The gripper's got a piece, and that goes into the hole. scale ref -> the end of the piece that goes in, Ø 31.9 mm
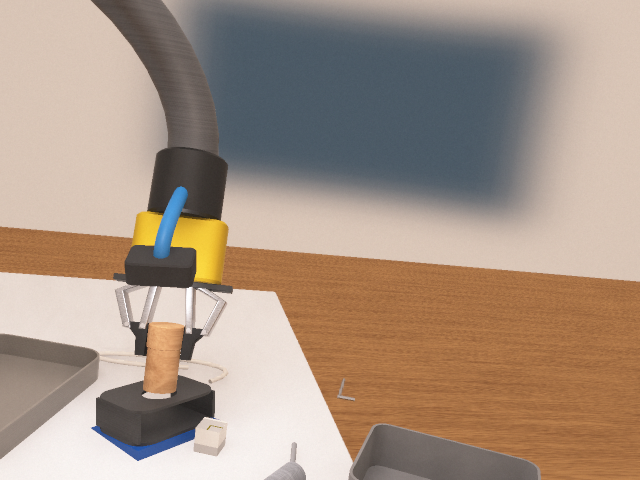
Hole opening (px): (159, 393)
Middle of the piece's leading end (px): (159, 389)
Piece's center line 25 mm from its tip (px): (162, 364)
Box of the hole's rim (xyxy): [141, 387, 177, 399]
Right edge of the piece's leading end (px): (176, 390)
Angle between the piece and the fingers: 12°
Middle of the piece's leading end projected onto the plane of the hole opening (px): (159, 392)
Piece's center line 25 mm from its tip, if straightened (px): (159, 364)
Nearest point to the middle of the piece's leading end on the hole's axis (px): (159, 389)
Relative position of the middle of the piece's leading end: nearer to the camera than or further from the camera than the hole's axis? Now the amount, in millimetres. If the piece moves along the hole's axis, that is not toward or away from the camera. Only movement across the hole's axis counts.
Hard to tell from this view: probably between 3.0 mm nearer and 9.0 mm further. I'd look again from closer, or from another side.
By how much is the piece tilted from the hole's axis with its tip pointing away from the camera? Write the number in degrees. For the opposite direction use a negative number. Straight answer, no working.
-4
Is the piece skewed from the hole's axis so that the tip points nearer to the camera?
Yes
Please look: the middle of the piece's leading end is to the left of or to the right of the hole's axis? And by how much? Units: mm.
0.0 mm
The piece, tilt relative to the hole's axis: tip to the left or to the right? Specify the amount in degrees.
Left, 6°
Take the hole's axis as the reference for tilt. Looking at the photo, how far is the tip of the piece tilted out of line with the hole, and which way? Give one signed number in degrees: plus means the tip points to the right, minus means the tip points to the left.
-6°
